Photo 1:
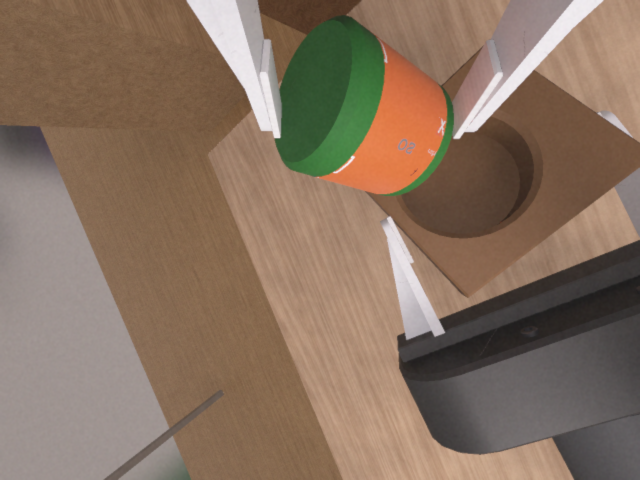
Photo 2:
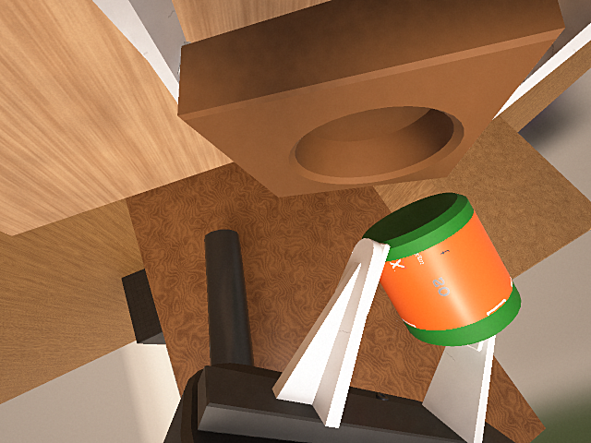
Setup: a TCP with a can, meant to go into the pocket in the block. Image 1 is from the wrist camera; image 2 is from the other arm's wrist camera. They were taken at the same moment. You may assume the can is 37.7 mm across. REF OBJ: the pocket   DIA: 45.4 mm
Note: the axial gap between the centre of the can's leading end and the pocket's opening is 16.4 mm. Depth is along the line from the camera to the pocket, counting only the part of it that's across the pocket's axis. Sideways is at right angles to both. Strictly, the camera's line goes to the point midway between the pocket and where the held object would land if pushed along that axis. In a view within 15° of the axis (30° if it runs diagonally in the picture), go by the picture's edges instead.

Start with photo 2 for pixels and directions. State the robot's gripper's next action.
Tilt the can's back end 22 degrees left and 25 degrees towards the camera, pivoting on its leading end. Move the can 8.9 mm left and 18.8 mm towards the camera. Then guide it straight in.
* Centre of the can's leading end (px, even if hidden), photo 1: (402, 141)
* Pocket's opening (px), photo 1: (461, 171)
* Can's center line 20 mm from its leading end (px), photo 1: (360, 121)
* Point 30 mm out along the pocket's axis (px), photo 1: (476, 134)
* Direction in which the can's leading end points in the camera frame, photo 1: [0.79, 0.09, 0.60]
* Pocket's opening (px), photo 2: (369, 156)
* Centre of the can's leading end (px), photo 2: (405, 217)
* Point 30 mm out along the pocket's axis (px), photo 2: (379, 255)
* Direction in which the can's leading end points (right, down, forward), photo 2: [-0.52, -0.85, -0.07]
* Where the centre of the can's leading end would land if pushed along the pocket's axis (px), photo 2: (400, 173)
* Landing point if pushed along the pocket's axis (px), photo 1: (405, 159)
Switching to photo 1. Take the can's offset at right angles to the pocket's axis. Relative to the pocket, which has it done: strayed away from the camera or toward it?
away
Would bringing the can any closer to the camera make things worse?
No
